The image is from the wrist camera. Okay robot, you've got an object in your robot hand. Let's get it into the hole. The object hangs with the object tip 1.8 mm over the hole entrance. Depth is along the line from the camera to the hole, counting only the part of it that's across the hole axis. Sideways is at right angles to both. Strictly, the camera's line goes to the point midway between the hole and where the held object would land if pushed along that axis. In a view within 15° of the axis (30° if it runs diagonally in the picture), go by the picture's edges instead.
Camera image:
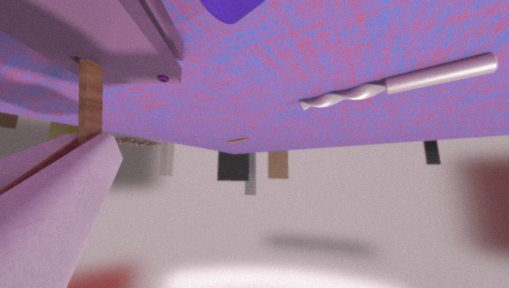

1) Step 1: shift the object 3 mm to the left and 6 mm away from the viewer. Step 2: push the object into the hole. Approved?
Not yet. Swing the object's back end 6° to the left and 7° toward the viewer, pivoting on its tip. Then make that move, and push it straight in.
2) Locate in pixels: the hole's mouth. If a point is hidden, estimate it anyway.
(82, 62)
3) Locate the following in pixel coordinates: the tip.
(91, 63)
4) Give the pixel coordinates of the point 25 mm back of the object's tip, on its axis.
(90, 133)
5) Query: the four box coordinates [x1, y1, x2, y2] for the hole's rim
[67, 56, 95, 68]
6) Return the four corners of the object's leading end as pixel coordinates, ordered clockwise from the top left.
(79, 59), (87, 59), (103, 67), (95, 67)
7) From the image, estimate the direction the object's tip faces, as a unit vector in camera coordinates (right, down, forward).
[0.01, -1.00, 0.01]
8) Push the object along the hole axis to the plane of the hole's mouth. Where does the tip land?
(92, 58)
